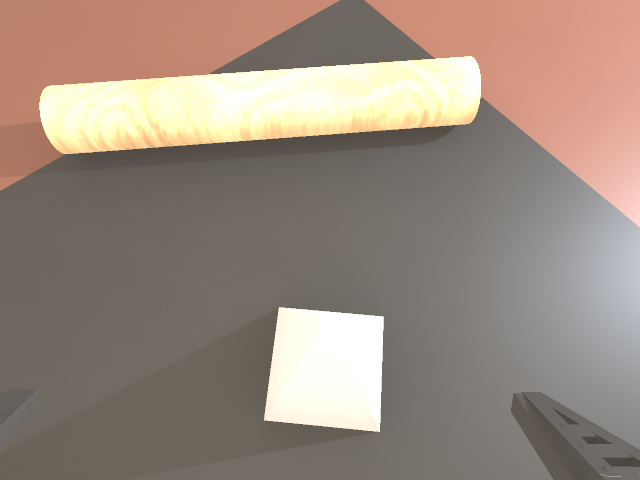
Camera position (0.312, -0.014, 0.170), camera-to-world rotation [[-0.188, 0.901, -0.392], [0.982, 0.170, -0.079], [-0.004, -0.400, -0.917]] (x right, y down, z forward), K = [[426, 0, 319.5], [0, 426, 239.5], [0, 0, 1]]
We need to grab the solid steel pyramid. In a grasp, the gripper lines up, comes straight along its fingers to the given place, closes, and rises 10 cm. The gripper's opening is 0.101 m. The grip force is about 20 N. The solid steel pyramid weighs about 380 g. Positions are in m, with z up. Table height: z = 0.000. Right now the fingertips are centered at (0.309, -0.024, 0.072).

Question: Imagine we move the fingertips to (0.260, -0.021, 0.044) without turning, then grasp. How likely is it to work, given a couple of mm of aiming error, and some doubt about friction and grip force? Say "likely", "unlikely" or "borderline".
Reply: borderline

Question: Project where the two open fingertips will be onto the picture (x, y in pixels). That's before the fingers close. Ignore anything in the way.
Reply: (173, 243) and (489, 244)

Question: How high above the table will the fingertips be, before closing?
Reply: 0.044 m

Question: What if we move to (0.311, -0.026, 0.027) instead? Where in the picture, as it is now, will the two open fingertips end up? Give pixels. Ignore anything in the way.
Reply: (121, 412) and (446, 414)

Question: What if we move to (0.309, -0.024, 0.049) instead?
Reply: (94, 403) and (475, 406)

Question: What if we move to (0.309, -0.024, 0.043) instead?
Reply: (105, 404) and (468, 407)

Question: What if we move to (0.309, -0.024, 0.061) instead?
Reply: (69, 400) and (492, 404)
